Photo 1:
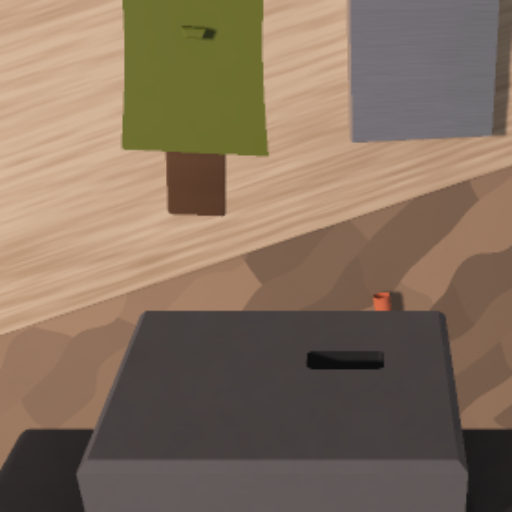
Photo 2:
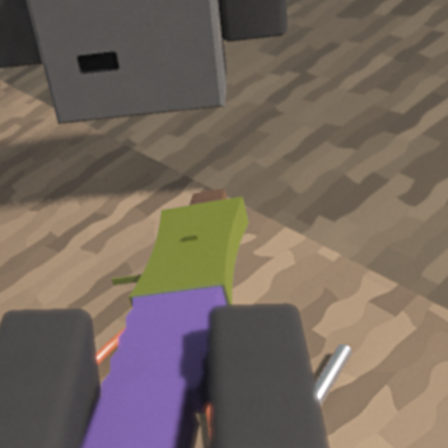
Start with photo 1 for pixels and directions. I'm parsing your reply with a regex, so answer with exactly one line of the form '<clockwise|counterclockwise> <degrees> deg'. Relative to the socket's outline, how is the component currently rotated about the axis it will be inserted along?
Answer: counterclockwise 8 deg

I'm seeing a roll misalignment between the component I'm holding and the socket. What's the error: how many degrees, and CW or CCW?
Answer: 8° CCW

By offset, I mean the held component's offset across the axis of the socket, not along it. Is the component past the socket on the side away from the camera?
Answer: Yes

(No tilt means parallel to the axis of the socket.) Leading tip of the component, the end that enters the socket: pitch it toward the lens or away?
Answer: Toward the lens

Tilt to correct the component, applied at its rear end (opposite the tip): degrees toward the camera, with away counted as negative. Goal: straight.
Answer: -2°

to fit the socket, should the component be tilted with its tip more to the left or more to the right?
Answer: right

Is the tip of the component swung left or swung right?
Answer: It's swung left.

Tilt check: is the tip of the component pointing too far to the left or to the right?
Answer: left

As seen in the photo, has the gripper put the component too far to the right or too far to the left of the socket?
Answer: It has put it too far to the left.

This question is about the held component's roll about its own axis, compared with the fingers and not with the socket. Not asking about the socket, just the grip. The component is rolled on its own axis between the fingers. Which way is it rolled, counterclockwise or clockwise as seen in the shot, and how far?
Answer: Counterclockwise, 13°

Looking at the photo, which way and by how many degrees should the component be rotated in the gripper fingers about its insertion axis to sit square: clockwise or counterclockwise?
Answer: clockwise, 13°
